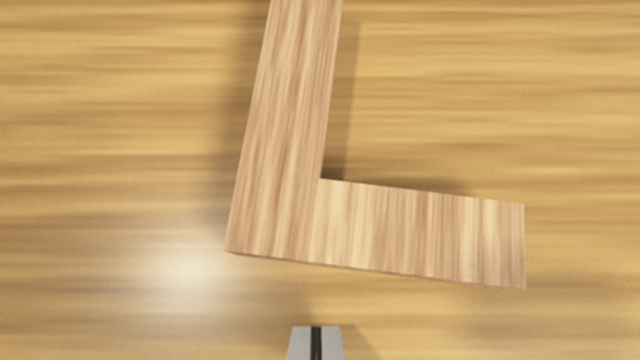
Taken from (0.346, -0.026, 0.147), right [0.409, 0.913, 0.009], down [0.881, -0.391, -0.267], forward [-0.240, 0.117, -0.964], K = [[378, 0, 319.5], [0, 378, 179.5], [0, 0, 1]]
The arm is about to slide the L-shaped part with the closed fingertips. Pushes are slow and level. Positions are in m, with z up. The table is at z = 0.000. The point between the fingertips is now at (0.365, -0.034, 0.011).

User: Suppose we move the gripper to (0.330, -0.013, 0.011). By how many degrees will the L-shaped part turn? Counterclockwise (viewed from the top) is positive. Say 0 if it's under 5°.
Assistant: 0

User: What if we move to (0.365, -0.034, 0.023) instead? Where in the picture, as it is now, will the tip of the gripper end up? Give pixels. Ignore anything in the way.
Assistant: (316, 357)

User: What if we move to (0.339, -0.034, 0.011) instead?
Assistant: (285, 276)

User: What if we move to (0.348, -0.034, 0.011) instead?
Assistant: (296, 301)

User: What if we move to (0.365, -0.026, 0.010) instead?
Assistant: (339, 338)
